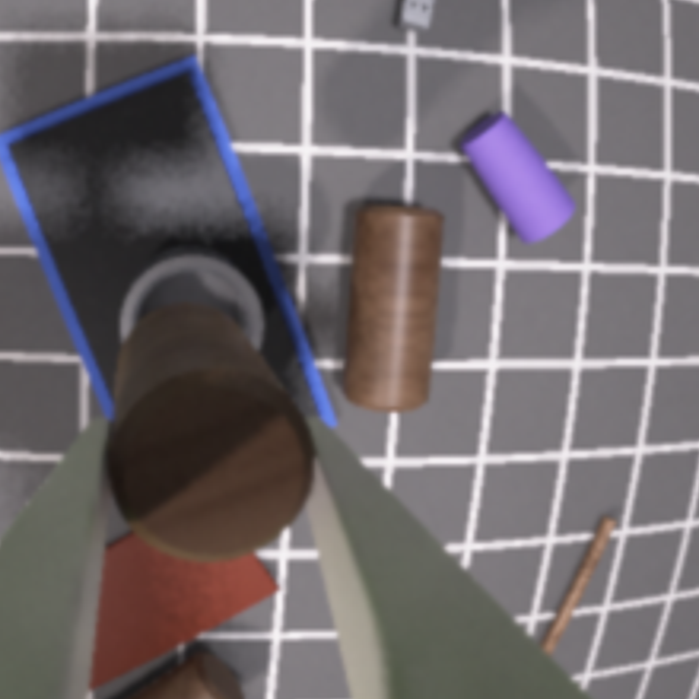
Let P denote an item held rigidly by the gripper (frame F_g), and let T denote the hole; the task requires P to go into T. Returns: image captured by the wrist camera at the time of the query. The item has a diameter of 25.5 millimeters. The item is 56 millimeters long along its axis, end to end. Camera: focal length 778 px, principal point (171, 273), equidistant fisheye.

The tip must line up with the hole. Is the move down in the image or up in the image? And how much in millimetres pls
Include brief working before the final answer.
Tip at (185, 367), hole at (192, 326)
Gap along the axis ≈ 42.9 mm
Pushed straight in, it lands at (182, 326)
Its miss has a component of 0.3 px up in the image
Scale that way ≈ 4.06 px/mm
Offset = 0.3 / 4.06 = 0.1 mm
So: 0.1 mm down
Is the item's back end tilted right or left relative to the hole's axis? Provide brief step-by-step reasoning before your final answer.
Tip at (185, 367)
50 mm back along its center line: (210, 459)
If it were straight, that would be at (192, 459)
The difference has a component of 18.2 px right
At about 7.96 px/mm, that's 18.2 / 7.96 = 2.3 mm
Its back end leans asin(2.3 / 50) = 3° that way, so its tip points left
So: Right
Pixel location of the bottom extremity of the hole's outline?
(191, 380)
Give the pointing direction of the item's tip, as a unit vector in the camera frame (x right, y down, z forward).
[-0.05, -0.11, 0.99]
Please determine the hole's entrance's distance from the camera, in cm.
18.8 cm
